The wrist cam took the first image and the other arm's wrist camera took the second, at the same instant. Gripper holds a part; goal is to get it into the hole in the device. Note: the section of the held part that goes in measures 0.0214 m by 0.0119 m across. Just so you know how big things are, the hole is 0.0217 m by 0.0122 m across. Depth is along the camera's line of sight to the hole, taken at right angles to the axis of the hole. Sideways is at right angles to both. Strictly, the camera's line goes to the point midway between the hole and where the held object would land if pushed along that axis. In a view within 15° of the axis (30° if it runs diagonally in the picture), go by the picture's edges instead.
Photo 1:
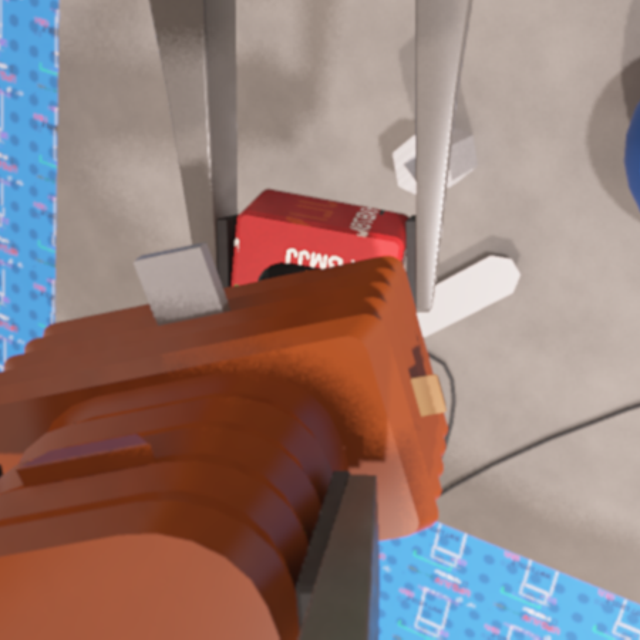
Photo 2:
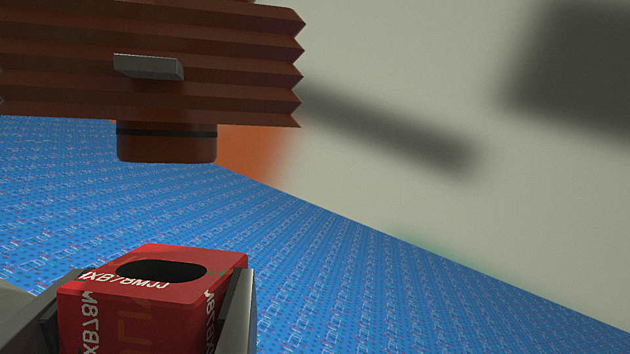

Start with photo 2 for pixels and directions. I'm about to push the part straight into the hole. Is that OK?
No. Twist the part 23 degrees clockwise, as seen from its back end. Move the part 1.7 mm left and 0.9 mm to the far side. Then slide it straight in.
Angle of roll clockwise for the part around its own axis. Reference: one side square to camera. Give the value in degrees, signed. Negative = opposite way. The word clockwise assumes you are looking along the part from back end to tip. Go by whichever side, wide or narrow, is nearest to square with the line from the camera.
+7
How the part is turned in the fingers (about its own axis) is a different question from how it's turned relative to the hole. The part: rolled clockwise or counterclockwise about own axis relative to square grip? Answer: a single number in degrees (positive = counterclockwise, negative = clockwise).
+13
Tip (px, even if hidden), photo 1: (265, 357)
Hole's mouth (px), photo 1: (311, 295)
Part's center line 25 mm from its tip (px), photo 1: (214, 443)
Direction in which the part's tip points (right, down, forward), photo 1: [0.01, -0.34, 0.94]
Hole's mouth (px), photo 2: (161, 270)
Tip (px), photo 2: (168, 160)
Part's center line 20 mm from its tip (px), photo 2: (168, 71)
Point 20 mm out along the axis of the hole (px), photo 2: (161, 187)
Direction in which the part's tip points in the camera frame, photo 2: [-0.04, 0.99, 0.13]
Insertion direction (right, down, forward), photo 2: [-0.04, 0.99, 0.13]
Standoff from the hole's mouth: 26.4 mm
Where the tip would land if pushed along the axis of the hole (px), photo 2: (169, 271)
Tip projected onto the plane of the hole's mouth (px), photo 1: (301, 294)
